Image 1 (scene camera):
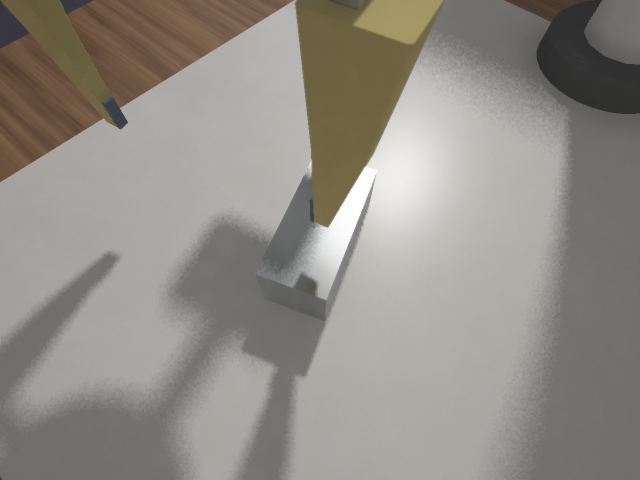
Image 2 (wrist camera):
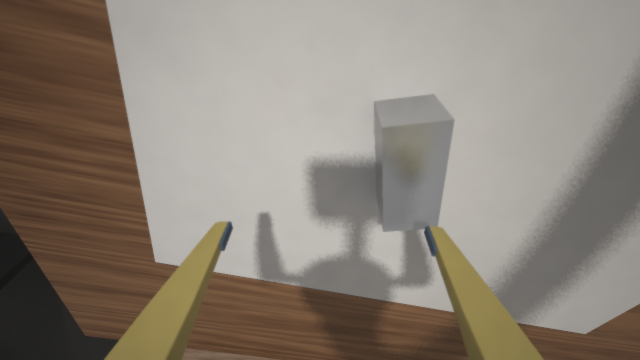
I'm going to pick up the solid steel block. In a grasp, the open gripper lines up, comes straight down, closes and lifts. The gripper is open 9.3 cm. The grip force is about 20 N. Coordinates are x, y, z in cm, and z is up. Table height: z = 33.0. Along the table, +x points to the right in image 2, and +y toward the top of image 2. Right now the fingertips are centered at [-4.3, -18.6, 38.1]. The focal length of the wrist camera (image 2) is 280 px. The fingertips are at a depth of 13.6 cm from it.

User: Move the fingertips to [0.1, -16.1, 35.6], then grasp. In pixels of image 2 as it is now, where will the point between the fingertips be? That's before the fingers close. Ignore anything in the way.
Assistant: [416, 157]

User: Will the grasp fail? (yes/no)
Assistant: no

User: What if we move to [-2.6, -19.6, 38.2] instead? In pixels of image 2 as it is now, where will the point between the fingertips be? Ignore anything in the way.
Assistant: [361, 243]

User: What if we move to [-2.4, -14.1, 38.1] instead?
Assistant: [377, 146]

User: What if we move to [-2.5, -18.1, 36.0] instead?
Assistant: [362, 192]
